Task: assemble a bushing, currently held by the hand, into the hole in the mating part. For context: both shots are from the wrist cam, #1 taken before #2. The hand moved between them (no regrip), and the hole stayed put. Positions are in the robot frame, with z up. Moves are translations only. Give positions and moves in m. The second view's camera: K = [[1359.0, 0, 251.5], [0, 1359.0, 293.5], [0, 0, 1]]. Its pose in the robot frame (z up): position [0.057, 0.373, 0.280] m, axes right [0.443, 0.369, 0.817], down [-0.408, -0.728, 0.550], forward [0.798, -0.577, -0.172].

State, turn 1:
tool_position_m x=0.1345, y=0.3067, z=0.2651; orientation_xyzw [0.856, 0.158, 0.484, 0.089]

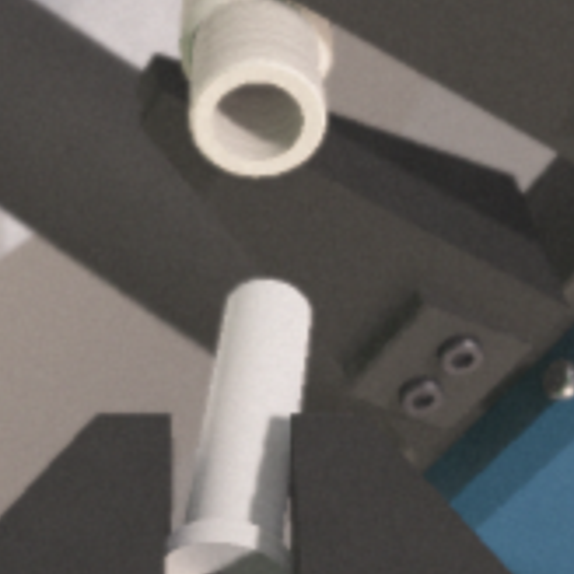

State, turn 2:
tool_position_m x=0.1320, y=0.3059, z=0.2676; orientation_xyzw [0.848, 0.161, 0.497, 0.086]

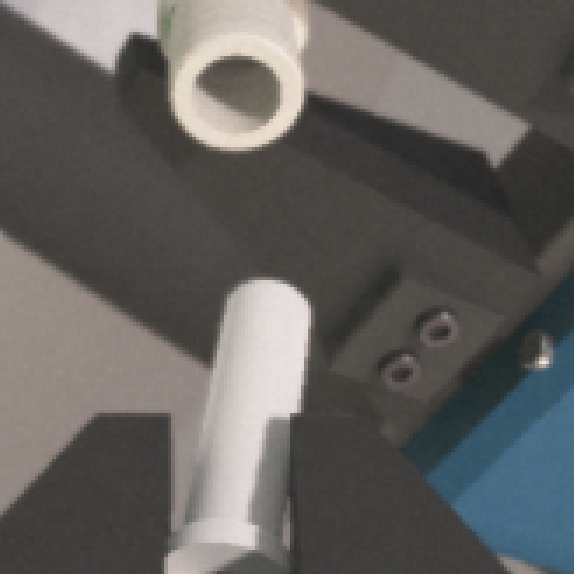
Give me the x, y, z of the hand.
x=0.1320, y=0.3059, z=0.2676
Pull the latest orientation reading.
[0.848, 0.161, 0.497, 0.086]
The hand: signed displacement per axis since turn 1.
x=-0.0025, y=-0.0008, z=0.0025
